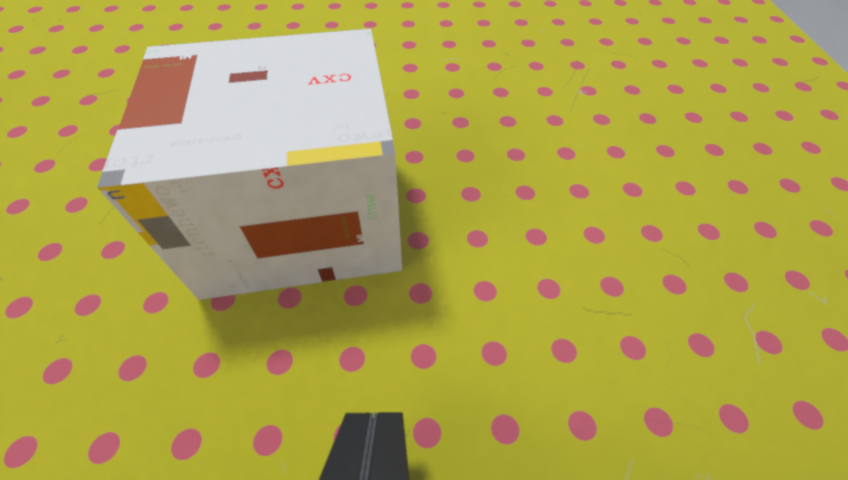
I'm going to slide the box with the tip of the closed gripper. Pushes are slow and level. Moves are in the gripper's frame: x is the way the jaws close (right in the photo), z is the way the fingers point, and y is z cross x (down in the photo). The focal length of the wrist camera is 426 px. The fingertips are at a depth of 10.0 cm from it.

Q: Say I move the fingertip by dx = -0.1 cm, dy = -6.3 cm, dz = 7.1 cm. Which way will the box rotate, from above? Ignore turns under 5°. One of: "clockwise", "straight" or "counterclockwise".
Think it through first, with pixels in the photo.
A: The push goes from (375, 455) to (385, 167).
In the photo, it goes mostly up.
The center of mass is at (283, 166). Projected to the push's height, it's at (294, 197).
The push's line passes right of the center of mass.
Pushing up, right of the center of mass, turns it counterclockwise.
Answer: counterclockwise

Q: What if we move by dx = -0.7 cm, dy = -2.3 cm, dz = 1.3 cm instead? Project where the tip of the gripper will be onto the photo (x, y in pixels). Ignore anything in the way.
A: (348, 339)

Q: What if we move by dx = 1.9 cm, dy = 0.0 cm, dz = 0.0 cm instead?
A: (455, 454)

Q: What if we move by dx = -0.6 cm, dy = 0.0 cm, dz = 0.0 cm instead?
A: (348, 456)
